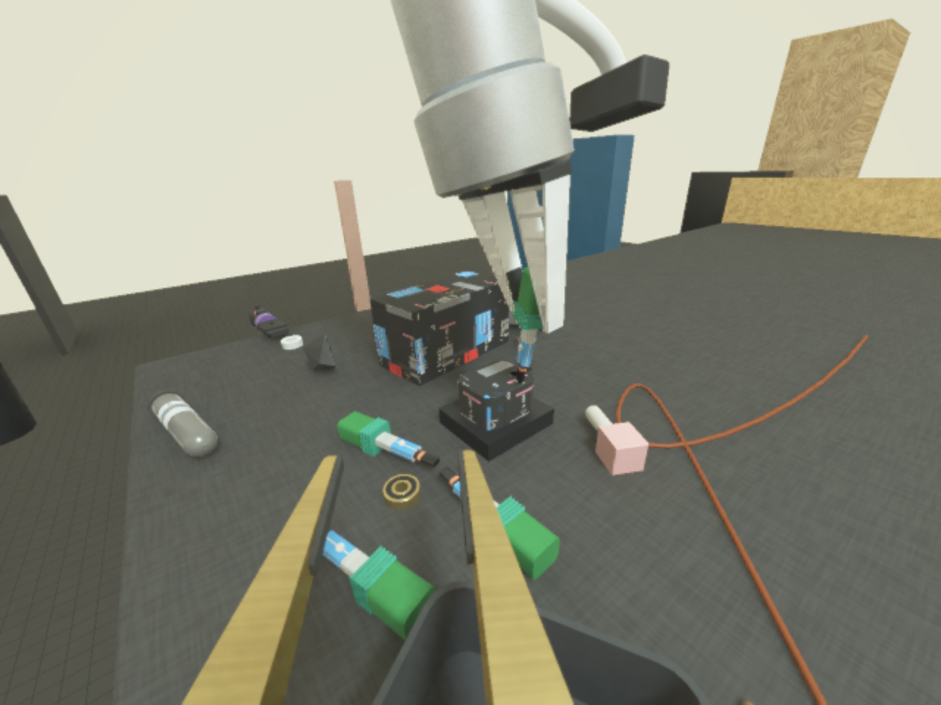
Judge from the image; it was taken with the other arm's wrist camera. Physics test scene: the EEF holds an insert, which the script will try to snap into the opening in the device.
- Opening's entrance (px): (515, 373)
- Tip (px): (519, 380)
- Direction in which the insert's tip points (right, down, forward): [-0.07, 0.81, 0.58]
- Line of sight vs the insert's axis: 51 degrees
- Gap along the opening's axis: 1.5 mm
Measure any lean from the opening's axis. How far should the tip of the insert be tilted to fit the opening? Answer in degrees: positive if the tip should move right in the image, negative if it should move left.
+7°
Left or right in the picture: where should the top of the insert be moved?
Left
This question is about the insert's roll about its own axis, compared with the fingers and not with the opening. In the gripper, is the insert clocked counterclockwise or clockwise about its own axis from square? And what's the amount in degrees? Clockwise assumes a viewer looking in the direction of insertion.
Unclear from this view: somewhere between 66 degrees clockwise and 0 degrees. I'd look again from closer, or from another side.
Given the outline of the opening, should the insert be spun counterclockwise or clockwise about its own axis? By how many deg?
Can't tell exactly from this view: somewhere between 5 degrees clockwise and 61 degrees counterclockwise. A closer look or another angle would help.
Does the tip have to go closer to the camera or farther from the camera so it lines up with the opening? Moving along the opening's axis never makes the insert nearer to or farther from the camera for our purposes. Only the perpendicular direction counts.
Farther
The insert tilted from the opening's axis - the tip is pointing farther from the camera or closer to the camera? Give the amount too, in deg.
Farther, 9 degrees
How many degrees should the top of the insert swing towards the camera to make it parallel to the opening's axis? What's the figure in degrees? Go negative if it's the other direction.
-9
